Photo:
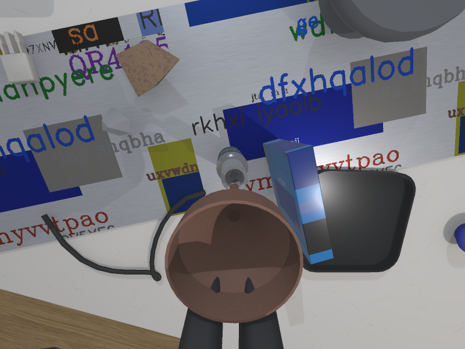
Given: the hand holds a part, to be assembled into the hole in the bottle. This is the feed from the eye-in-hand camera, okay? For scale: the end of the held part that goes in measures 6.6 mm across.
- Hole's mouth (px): (234, 178)
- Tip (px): (234, 188)
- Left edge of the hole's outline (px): (224, 180)
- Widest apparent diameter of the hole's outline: 20 px
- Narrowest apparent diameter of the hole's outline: 19 px
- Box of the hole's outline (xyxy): [224, 169, 244, 188]
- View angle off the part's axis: 16 deg

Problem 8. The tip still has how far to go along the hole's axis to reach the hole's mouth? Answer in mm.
Unclear from nearly end-on: probably 0 to 12 mm. A look from the side would settle it.
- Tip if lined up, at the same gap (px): (235, 182)
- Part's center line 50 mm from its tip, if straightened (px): (240, 226)
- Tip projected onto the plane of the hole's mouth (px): (233, 184)

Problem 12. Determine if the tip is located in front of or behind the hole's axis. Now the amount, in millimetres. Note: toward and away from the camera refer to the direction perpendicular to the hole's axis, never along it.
Behind, 3.5 mm

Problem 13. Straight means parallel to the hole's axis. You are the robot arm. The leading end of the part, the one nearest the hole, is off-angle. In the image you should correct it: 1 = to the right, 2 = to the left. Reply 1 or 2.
2

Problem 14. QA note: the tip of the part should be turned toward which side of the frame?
Left

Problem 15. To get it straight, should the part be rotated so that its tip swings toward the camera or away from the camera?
Toward the camera

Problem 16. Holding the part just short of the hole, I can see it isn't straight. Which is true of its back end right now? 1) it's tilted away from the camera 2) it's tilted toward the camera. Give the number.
2
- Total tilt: 3 deg
